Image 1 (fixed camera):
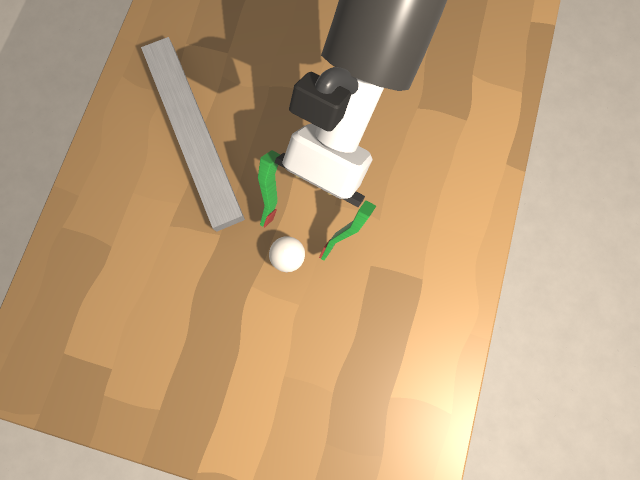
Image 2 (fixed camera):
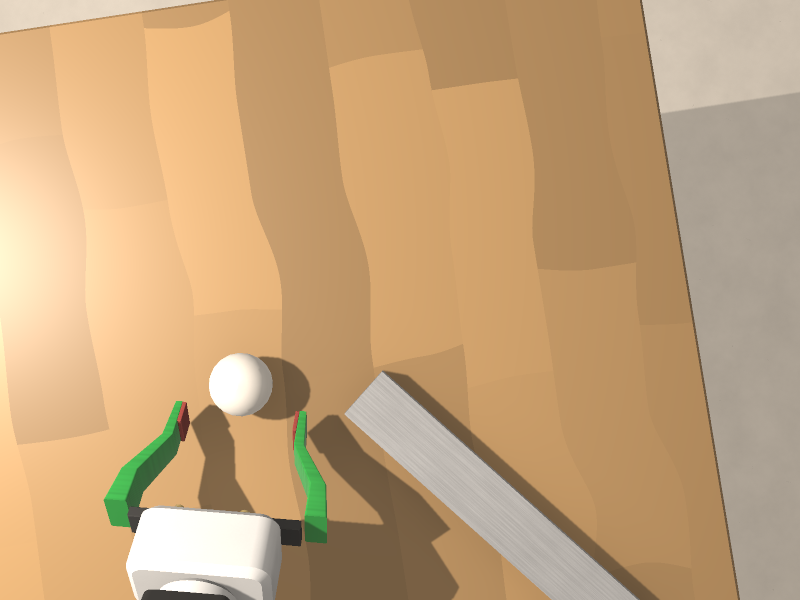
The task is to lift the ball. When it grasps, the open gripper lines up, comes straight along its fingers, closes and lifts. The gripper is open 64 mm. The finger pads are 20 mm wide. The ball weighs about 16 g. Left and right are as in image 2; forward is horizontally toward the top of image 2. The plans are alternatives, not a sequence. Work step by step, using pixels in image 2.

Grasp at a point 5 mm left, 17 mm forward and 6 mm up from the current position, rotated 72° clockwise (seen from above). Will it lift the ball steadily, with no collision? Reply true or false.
Open fingertips: (219, 335) and (244, 441)
Their height above the table: 20 mm
Way in: clear.
The fingers overlap it by 14 mm from their tips.
Width at the pads: 34 mm
Once gripped, the pads press on it about 15° from head-on.
Weight: about 16 g
Center of mass: (240, 384)
The pads can hold that.
Answer: true

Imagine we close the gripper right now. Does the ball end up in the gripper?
Open fingertips: (188, 412) and (296, 421)
Their height above the table: 14 mm
Way in: clear.
The fingers overlap it by 7 mm from their tips.
They meet a corner or a slope.
That's too steep for friction to hold.
Answer: No.
